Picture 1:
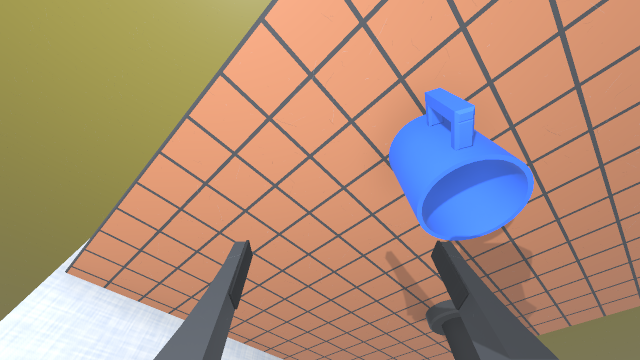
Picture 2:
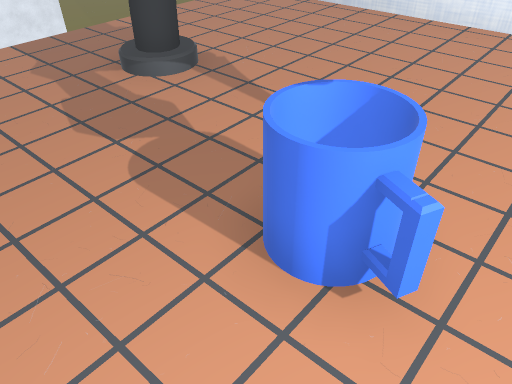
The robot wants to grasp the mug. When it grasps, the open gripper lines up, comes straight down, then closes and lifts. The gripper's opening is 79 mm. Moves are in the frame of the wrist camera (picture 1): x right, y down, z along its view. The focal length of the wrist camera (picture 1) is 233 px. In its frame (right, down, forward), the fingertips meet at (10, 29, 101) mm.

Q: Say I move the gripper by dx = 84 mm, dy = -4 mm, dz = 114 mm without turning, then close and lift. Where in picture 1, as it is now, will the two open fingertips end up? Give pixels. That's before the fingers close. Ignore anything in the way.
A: (378, 207) and (463, 207)

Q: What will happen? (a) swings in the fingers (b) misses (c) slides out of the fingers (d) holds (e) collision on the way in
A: e

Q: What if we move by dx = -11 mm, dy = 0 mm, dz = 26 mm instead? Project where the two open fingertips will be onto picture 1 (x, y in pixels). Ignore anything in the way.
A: (244, 233) and (389, 234)

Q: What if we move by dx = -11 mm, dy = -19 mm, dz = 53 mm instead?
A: (257, 195) and (377, 195)
